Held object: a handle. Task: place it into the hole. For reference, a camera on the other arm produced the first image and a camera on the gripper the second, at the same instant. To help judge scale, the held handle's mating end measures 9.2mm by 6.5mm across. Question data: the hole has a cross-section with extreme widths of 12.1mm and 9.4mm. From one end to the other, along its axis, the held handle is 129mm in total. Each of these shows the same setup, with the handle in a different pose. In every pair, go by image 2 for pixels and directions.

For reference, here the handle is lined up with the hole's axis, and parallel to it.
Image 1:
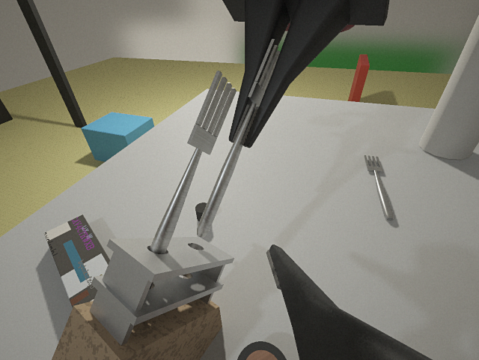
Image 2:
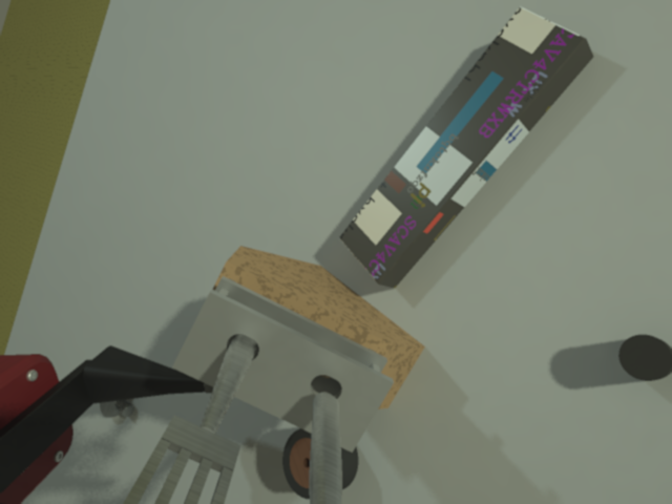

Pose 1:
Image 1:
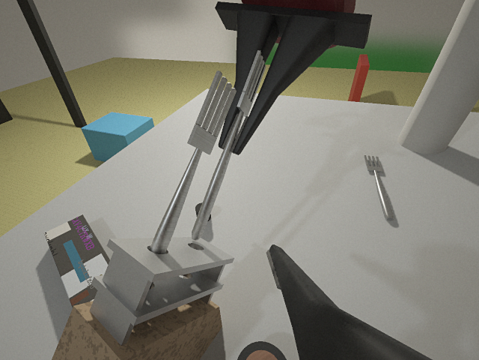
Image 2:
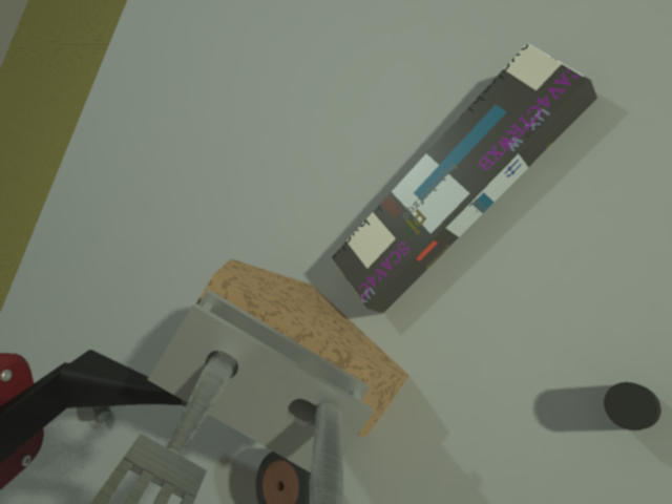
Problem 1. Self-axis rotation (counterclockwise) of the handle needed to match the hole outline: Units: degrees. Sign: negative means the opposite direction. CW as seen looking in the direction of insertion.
-9
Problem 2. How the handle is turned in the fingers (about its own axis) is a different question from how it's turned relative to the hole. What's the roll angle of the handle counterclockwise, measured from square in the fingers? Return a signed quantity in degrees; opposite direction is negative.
5
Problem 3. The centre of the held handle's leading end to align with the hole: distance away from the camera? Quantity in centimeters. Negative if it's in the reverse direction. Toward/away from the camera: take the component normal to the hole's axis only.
0.29
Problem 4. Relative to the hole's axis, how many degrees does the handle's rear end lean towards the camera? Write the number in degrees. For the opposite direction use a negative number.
2
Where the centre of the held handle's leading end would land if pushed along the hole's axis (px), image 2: [329, 406]
